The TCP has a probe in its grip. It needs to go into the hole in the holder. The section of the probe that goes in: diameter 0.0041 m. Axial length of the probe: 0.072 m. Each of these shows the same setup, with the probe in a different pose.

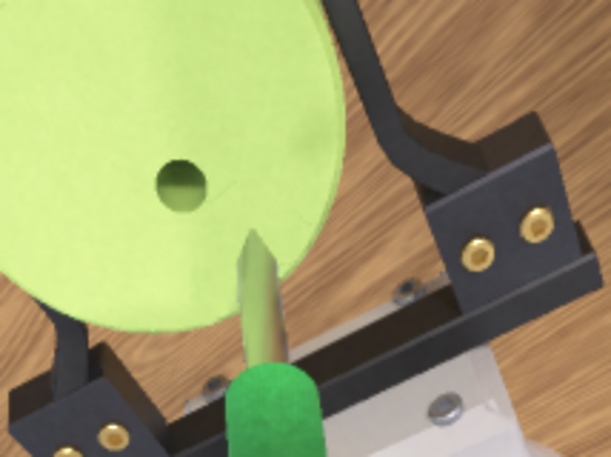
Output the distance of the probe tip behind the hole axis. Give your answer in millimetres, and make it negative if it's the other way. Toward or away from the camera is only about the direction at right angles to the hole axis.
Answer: 0.0

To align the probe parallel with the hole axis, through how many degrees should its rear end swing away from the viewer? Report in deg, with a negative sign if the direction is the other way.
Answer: -6

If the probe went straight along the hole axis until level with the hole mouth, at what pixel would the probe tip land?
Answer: [246, 183]

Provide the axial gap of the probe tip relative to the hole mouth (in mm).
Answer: 10.4 mm

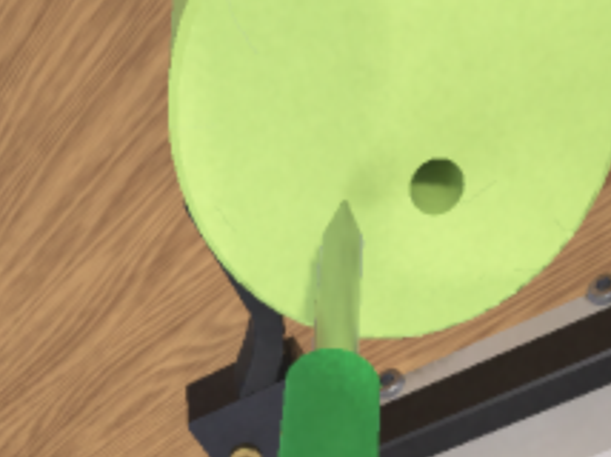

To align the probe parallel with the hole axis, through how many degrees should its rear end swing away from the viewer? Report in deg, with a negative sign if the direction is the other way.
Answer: -5

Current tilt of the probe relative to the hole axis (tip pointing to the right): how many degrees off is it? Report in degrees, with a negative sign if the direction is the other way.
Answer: 8

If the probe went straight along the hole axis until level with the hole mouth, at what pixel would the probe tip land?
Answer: [344, 199]

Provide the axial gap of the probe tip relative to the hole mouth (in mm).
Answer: 0.5 mm

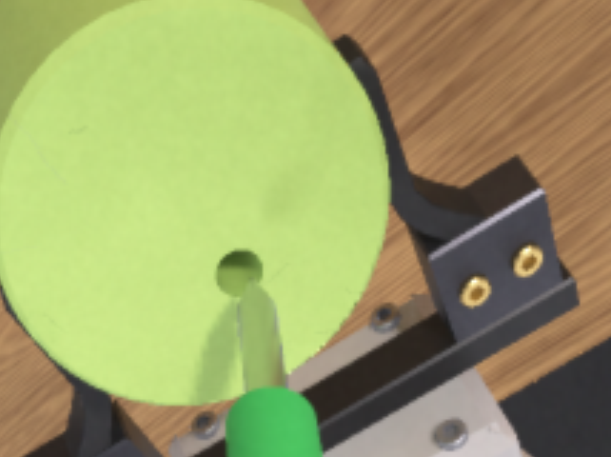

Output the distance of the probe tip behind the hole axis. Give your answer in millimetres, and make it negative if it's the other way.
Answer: -3.1

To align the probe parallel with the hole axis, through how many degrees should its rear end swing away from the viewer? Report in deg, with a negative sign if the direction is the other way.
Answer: 7

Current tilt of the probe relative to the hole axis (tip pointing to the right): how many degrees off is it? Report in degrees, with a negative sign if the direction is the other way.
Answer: 10

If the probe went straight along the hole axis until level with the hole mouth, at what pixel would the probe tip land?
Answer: [236, 245]

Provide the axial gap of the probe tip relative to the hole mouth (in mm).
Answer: 6.8 mm

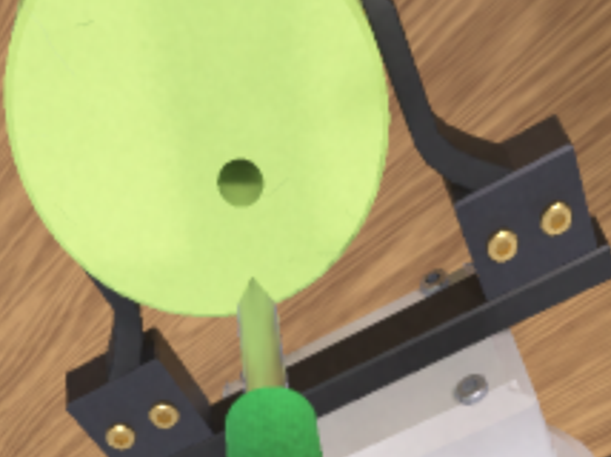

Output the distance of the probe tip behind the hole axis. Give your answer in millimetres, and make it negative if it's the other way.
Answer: 0.0

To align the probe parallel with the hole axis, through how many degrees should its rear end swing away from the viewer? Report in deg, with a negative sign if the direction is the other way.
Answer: 0

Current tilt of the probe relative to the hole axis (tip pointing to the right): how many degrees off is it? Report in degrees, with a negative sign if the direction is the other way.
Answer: 0

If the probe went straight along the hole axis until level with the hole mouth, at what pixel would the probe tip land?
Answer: [240, 183]

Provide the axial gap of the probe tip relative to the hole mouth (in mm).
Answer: 22.2 mm

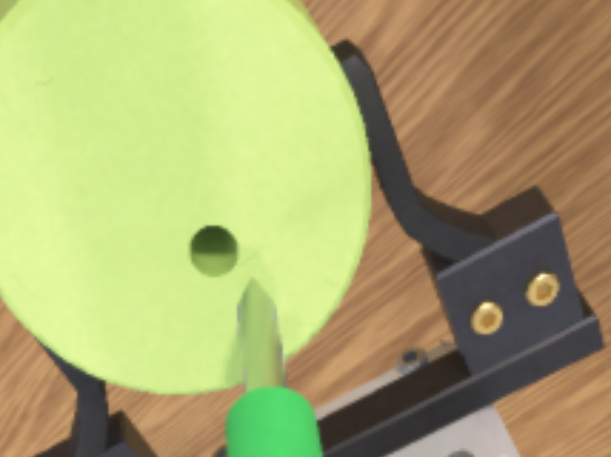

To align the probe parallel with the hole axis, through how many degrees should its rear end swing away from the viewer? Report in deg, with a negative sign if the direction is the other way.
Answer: -4

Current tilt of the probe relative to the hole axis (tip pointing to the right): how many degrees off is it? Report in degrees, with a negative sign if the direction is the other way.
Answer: 4

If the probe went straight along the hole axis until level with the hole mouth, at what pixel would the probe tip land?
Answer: [244, 248]

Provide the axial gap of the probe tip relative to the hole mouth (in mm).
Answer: 8.2 mm

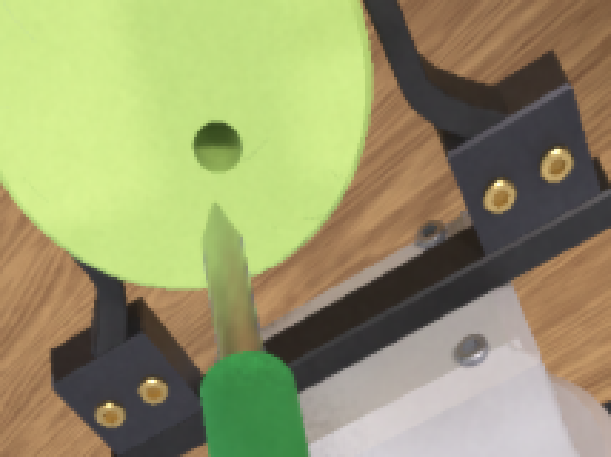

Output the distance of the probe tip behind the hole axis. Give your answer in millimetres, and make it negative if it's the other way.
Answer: -3.8

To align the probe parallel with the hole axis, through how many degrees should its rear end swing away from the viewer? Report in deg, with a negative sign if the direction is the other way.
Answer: -6

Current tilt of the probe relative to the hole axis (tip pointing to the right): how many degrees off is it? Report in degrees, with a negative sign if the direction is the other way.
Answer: -2

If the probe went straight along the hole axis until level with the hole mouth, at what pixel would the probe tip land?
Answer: [203, 111]

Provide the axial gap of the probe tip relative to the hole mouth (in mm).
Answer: 19.3 mm
